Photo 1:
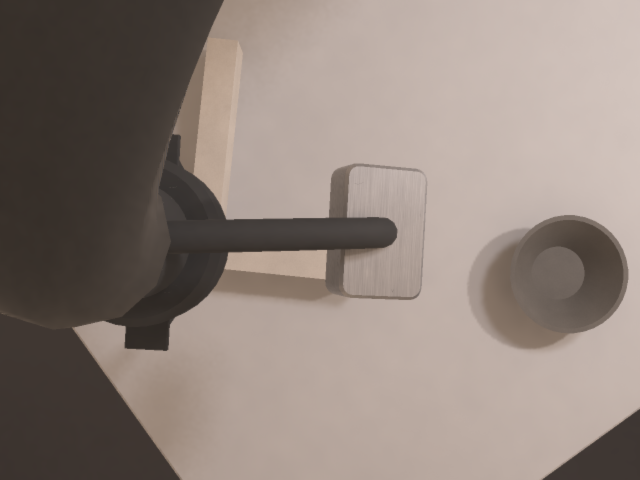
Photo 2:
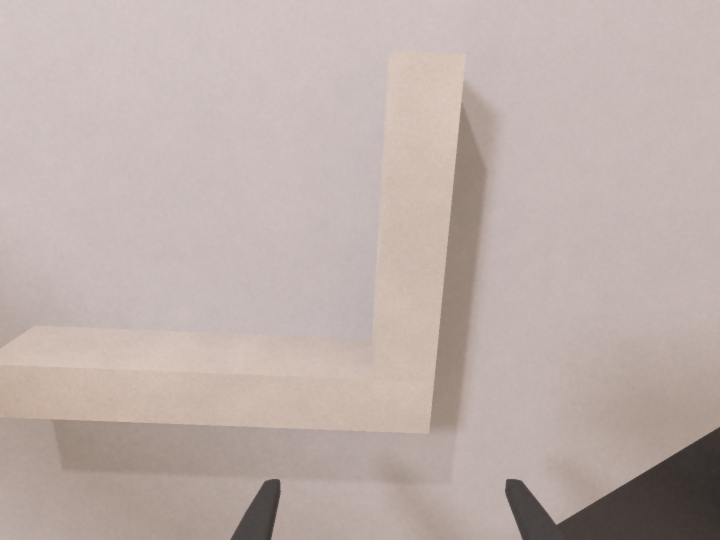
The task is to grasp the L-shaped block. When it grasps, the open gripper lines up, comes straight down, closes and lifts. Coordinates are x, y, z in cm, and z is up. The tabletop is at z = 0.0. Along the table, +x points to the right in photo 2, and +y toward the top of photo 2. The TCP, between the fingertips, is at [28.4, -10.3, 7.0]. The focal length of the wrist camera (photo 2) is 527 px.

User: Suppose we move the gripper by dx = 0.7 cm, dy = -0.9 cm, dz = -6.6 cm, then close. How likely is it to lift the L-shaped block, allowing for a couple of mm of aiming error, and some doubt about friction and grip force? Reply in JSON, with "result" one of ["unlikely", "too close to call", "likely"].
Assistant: {"result": "unlikely"}

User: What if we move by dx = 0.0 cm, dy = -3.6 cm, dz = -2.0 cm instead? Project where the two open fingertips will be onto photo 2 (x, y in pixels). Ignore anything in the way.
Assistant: [292, 530] and [483, 530]

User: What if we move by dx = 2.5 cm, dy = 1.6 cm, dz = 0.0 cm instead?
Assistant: [362, 441] and [594, 441]

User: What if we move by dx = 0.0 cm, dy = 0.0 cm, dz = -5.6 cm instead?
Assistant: [300, 391] and [469, 390]

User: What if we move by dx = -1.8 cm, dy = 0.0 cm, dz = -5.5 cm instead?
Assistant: [256, 392] and [426, 392]
